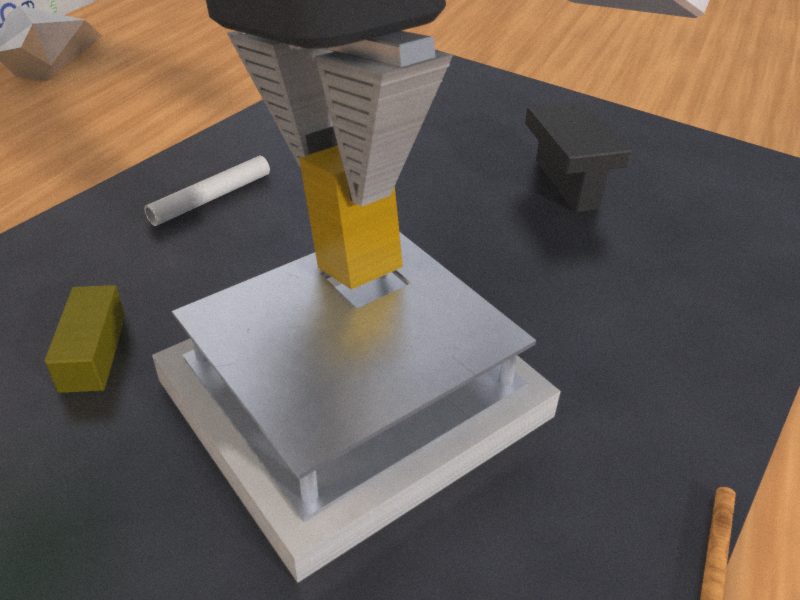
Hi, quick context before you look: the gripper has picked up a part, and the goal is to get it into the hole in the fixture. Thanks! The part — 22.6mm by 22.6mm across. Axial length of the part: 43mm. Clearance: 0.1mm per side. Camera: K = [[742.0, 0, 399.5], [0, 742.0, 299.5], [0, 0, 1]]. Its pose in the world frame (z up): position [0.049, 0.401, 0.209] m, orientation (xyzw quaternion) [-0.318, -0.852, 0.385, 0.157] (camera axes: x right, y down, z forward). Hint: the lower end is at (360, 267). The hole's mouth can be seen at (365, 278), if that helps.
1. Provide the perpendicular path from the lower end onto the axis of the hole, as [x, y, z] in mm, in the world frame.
[0.6, 3.7, 0.0]

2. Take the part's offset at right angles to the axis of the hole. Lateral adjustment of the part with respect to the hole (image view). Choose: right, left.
Right

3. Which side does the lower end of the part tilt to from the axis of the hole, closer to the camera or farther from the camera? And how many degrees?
closer, 10 degrees

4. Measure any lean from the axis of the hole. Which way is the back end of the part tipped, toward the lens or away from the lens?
Away from the lens

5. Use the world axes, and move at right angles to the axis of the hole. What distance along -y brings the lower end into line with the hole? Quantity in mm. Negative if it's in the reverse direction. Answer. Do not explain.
-3.7

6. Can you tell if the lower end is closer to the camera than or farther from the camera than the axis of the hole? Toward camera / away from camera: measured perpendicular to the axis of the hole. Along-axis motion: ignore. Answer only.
farther

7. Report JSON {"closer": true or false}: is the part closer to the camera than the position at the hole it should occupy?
{"closer": false}

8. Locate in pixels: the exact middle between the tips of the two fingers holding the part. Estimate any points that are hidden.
(346, 186)

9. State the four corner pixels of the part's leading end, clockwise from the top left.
(317, 267), (367, 247), (402, 266), (351, 289)

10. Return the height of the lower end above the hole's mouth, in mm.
2.5 mm

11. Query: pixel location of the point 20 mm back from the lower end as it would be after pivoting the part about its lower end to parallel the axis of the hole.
(359, 222)

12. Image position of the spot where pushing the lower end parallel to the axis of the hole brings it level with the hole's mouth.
(360, 272)
